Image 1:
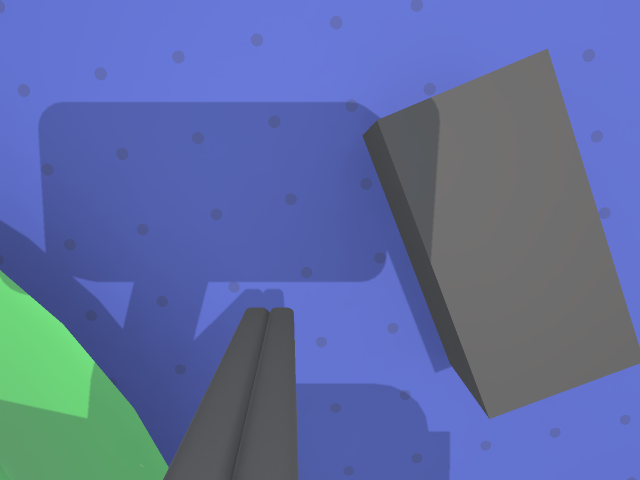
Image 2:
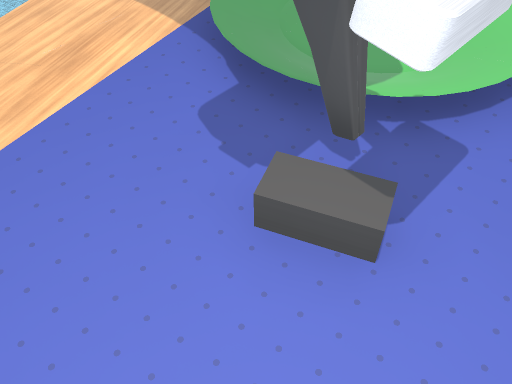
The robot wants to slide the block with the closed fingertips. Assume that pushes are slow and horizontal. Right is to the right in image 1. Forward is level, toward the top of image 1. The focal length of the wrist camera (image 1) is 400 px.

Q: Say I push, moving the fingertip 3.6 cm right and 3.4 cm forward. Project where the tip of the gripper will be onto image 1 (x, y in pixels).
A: [450, 171]

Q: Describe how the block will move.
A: It slides, and turns clockwise by about 30° (seen from above).
